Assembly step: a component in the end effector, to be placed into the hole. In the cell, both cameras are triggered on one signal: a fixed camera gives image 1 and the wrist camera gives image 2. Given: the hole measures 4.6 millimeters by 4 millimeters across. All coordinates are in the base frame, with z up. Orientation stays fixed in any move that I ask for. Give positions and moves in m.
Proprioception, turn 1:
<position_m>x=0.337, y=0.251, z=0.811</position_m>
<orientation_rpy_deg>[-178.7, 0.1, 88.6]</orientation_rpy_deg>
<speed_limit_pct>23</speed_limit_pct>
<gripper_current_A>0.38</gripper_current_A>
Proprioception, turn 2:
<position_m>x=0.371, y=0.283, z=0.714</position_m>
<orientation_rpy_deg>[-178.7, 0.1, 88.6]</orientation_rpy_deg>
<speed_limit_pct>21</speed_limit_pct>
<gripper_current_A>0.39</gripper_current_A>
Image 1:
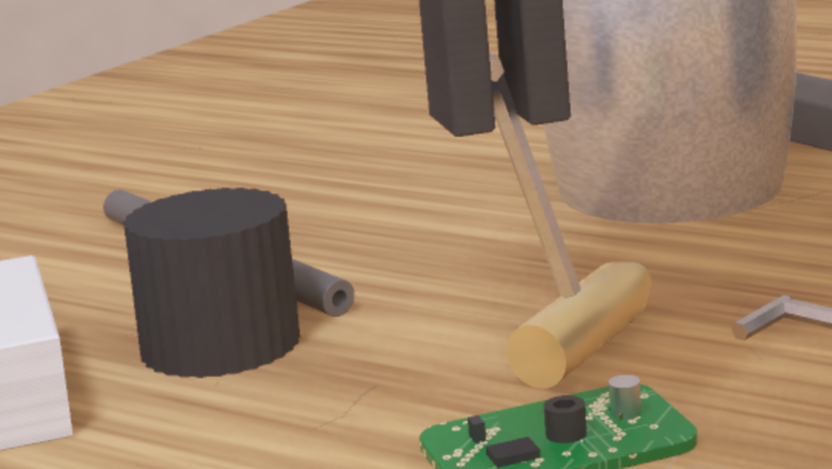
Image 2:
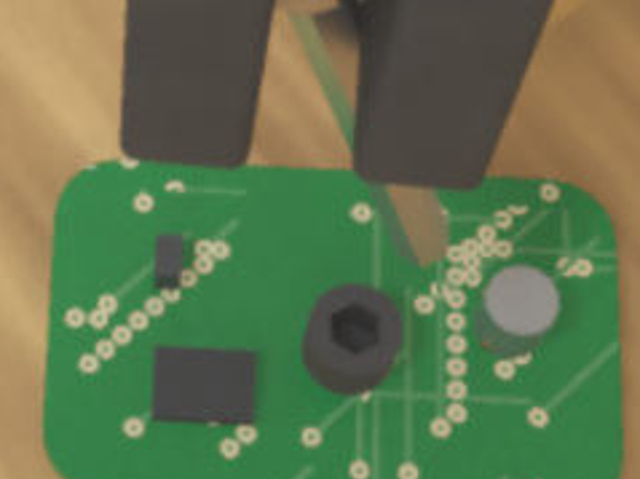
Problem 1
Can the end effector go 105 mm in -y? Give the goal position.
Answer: x=0.371, y=0.178, z=0.714
